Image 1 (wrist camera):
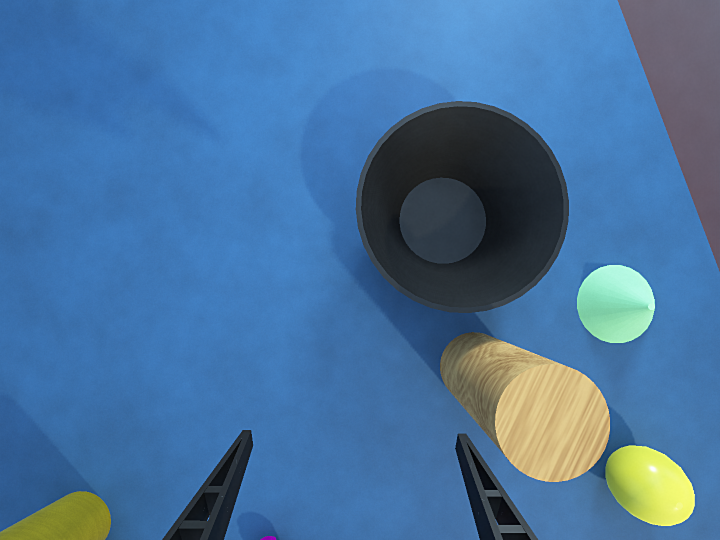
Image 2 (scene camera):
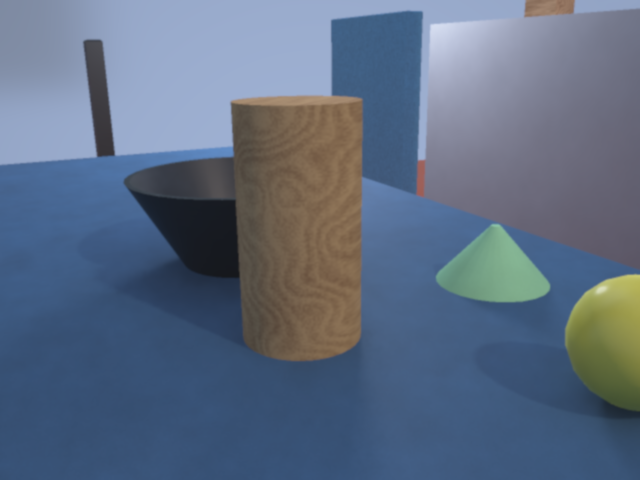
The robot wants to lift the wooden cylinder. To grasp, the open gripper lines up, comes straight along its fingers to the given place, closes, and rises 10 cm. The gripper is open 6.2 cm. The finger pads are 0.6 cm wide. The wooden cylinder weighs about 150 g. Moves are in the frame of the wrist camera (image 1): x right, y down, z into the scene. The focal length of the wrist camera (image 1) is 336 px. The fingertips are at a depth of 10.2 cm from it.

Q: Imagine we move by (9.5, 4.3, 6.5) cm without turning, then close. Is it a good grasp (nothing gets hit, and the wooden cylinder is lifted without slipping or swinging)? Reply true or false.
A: false
